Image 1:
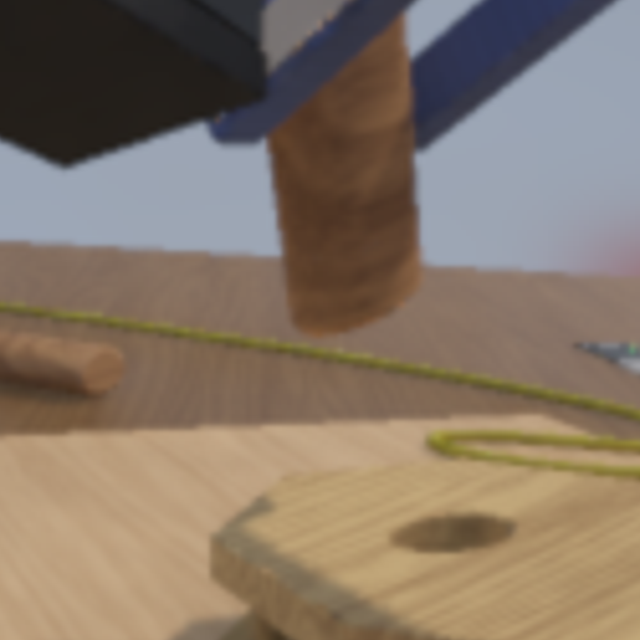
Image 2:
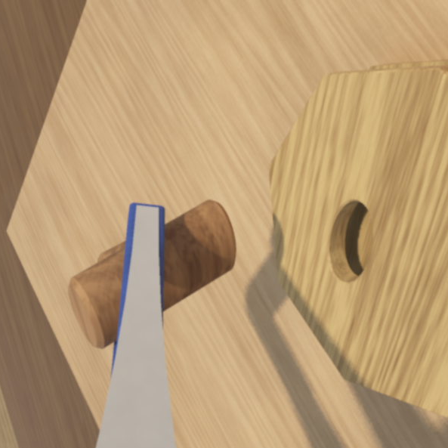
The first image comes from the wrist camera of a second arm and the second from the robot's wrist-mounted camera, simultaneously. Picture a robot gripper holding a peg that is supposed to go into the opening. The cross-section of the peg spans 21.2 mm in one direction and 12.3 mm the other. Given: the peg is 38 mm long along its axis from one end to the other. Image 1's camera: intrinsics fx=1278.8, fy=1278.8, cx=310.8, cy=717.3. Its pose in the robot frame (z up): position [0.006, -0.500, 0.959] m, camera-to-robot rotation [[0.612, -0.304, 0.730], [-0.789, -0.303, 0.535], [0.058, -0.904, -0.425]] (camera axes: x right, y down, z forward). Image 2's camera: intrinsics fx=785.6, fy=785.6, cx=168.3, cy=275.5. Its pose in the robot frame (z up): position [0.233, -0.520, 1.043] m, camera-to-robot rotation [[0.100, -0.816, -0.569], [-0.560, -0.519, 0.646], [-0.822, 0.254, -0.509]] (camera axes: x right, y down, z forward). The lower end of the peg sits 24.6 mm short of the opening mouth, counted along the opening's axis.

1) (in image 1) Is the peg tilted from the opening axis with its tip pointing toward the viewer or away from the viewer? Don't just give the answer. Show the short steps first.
If it were straight, the peg would be seen about 83° from end-on
It's seen about 69° from end-on
Its rear end leans 83 - 69 = 14° toward the viewer, so its tip points away from the viewer
=> Away
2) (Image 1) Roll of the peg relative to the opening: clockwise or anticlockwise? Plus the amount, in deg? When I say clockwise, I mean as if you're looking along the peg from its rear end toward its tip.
Clockwise, 3°
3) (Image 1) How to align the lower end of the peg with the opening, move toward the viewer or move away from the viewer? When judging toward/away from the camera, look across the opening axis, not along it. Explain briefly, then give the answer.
Image 1: tip at (358, 307), opening at (452, 530)
Image 2: tip at (222, 233), opening at (349, 242)
Let g be the gap along the axis, d the offset away from image 1's camera, and s the offset to the right in image 1
s ≈ -14.0 mm
In image 1 it looks 25.9 mm out along the axis: 0.96 g + 0.28 d + 0.01 s = 25.9
In image 2 it looks -11.1 mm across the axis (down is positive): -0.98 d + 0.18 s = -11.1
Solving: g = 24.6 mm, d = 8.8 mm
=> Toward
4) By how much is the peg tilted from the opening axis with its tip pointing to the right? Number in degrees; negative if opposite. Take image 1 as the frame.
9
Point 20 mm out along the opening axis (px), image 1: (470, 366)
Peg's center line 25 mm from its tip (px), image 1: (337, 86)
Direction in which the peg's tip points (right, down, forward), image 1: [0.12, 0.77, 0.62]
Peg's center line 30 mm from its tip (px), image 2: (114, 298)
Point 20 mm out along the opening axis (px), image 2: (284, 264)
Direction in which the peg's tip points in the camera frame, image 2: [0.81, -0.49, 0.32]
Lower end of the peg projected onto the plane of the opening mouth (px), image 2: (301, 211)
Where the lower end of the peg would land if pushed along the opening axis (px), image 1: (344, 502)
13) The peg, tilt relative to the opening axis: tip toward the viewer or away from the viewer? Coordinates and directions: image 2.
Toward
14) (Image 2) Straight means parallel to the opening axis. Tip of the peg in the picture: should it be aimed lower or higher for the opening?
lower
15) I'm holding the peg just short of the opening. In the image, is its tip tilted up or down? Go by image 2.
Up
